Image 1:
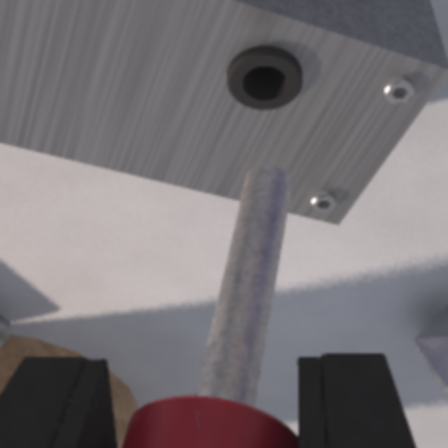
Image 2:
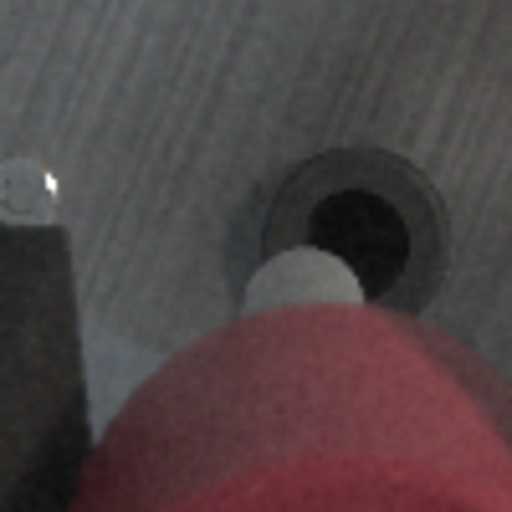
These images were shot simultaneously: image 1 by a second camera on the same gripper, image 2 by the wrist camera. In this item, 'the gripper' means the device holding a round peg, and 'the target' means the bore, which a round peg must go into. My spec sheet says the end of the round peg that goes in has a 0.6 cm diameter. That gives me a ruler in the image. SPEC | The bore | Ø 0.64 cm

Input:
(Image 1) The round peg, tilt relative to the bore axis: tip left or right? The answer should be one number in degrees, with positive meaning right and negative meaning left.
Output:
10

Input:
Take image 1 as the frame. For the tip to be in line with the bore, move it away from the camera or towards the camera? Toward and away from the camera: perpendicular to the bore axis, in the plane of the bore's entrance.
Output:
Towards

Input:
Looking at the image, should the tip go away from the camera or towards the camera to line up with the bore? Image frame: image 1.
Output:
Towards
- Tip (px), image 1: [269, 181]
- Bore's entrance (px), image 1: [264, 83]
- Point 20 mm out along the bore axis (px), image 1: [267, 189]
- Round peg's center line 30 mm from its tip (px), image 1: [224, 403]
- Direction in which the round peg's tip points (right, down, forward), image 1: [0.14, -0.71, 0.69]
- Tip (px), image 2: [303, 309]
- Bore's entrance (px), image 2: [354, 246]
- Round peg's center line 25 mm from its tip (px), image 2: [314, 473]
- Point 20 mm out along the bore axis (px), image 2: [301, 334]
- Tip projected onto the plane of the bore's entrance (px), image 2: [350, 233]
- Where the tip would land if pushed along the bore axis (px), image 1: [266, 87]
